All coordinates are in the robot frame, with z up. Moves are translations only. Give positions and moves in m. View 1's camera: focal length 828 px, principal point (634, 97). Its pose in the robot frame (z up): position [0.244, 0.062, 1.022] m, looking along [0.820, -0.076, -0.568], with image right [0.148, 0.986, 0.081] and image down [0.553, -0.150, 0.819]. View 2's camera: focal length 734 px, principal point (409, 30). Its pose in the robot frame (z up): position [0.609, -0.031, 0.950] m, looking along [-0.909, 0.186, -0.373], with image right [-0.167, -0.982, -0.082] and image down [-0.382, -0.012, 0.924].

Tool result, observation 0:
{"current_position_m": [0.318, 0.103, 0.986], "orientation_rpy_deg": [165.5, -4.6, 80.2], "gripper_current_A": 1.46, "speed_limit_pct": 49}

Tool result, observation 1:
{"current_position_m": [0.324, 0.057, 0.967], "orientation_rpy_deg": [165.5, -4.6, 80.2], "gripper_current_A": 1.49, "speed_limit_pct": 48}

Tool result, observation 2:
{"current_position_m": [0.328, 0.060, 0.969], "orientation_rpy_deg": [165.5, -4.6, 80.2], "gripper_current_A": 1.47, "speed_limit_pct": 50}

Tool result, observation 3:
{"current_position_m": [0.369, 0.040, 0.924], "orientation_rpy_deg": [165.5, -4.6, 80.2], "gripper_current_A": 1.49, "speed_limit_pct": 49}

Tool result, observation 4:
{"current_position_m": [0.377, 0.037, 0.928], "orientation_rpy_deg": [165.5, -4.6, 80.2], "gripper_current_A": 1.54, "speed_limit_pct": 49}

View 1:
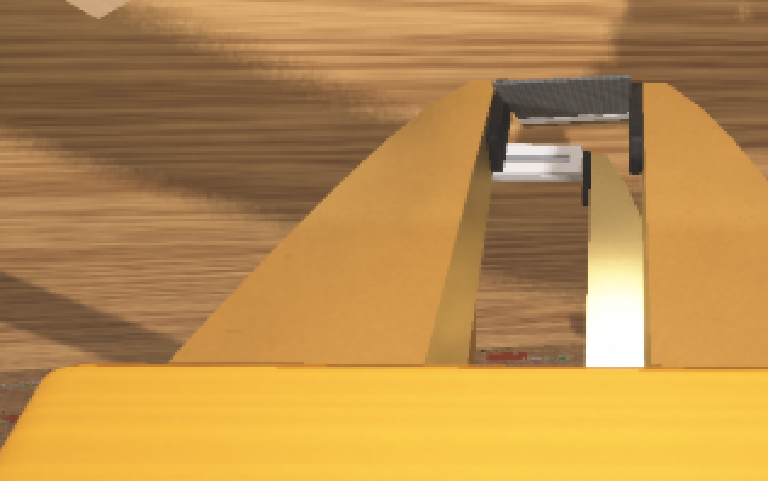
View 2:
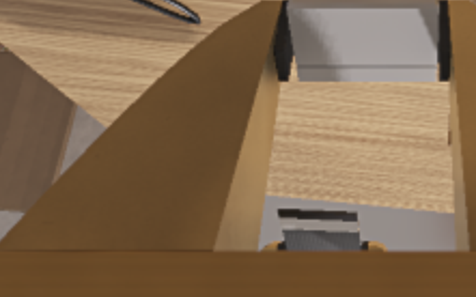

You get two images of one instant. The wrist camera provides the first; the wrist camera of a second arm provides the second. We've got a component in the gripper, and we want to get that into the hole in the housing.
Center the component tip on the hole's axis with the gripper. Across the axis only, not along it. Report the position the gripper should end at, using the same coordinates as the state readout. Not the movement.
[0.374, 0.020, 0.927]
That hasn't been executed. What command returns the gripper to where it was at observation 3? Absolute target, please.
[0.369, 0.040, 0.924]
